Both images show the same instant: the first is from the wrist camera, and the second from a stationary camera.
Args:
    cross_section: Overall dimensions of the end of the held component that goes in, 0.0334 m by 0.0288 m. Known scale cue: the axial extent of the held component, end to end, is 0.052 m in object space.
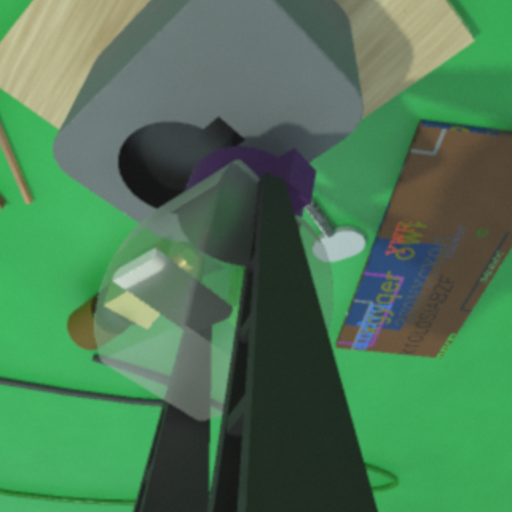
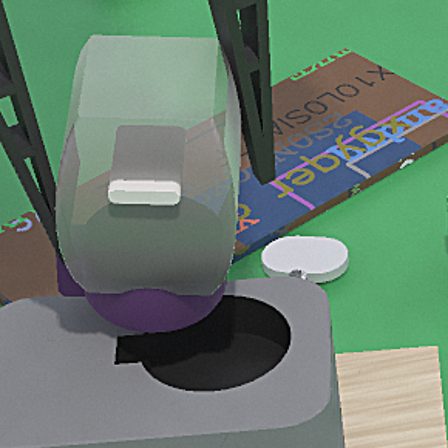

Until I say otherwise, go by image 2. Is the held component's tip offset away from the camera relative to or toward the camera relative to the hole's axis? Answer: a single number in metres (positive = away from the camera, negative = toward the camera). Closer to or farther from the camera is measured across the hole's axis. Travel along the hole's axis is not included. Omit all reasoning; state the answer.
0.0149

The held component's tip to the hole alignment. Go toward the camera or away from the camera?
Toward

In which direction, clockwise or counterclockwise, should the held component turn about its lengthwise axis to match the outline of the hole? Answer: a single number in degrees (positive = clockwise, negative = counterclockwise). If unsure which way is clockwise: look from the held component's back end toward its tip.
-1

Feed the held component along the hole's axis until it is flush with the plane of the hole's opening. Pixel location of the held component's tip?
(158,305)

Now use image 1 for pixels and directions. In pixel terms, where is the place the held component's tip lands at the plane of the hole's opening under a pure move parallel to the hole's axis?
(249,177)

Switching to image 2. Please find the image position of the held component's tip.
(154,286)

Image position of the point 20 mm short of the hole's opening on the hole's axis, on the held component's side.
(202,260)

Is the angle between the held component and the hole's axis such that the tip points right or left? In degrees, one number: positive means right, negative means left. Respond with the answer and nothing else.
-6

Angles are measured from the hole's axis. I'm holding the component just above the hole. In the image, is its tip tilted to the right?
No

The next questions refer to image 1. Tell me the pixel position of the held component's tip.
(248,190)

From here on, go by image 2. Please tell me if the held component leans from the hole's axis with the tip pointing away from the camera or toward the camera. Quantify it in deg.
5° away

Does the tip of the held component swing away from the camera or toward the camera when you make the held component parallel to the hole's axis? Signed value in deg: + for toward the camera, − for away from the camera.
5

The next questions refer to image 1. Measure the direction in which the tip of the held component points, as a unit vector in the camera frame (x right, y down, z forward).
[0.17, -0.71, 0.69]

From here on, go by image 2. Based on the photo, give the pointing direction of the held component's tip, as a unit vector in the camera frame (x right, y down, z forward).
[-0.03, 0.80, 0.60]

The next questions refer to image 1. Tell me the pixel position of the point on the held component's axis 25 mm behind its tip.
(225,266)

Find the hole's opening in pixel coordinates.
(178,171)

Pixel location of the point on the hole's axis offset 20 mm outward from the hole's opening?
(165,227)

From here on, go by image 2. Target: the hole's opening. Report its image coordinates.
(215,342)

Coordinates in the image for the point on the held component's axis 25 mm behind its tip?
(152,189)

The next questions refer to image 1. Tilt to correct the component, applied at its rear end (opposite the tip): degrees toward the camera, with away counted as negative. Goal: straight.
3°

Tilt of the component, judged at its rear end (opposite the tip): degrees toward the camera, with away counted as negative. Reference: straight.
-3°
